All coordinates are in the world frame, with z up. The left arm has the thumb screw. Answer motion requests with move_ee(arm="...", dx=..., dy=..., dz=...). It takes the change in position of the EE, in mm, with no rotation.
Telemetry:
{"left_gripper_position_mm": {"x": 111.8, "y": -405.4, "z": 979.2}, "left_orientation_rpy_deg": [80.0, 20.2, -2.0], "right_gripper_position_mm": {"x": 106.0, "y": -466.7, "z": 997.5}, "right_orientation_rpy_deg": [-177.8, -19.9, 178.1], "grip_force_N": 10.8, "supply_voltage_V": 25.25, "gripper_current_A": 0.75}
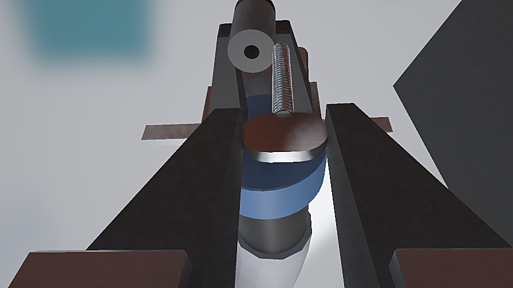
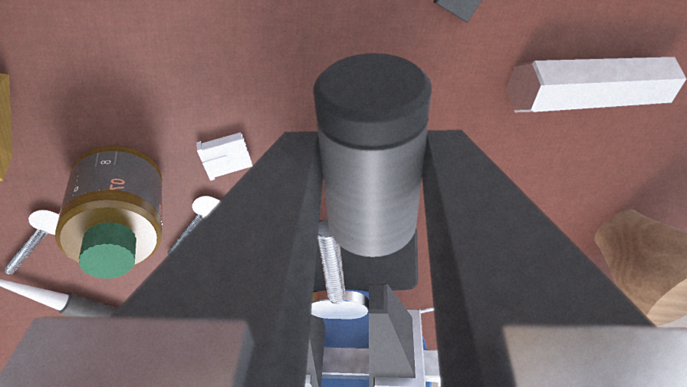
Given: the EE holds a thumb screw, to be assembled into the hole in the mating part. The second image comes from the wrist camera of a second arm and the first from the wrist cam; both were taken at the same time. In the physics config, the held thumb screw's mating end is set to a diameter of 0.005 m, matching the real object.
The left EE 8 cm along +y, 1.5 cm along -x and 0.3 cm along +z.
move_ee(arm="left", dx=-15.0, dy=80.0, dz=3.0)

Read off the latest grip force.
10.8 N
